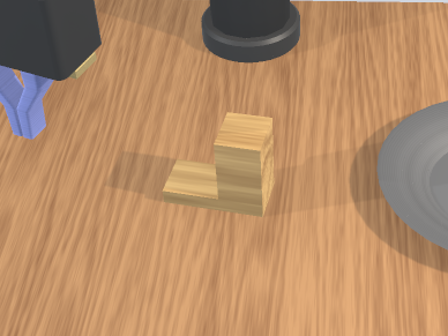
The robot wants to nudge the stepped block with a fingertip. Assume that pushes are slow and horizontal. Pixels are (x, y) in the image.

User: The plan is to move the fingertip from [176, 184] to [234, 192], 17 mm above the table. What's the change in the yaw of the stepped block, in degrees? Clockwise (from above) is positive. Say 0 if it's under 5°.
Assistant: -54
